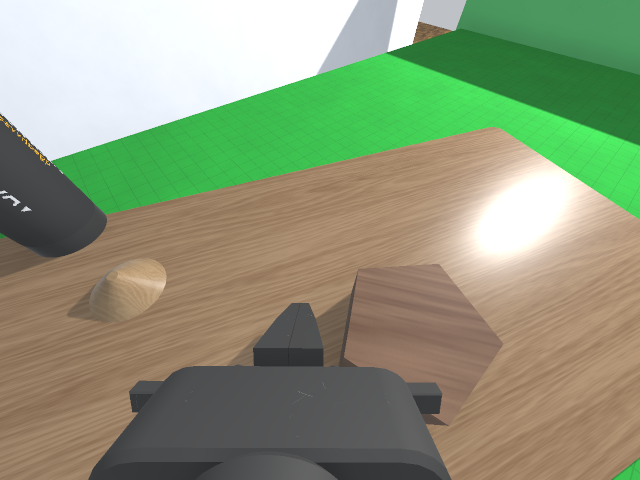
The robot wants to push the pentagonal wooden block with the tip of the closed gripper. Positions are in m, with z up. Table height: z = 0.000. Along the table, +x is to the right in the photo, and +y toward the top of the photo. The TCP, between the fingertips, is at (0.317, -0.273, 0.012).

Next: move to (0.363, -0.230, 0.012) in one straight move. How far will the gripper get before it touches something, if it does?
About 0.018 m

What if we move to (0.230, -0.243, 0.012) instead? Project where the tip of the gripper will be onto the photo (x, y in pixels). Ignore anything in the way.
(180, 268)

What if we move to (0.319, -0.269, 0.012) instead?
(303, 304)

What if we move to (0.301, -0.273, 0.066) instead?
(260, 269)

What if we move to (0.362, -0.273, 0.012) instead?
(369, 310)

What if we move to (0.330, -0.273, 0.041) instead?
(321, 292)
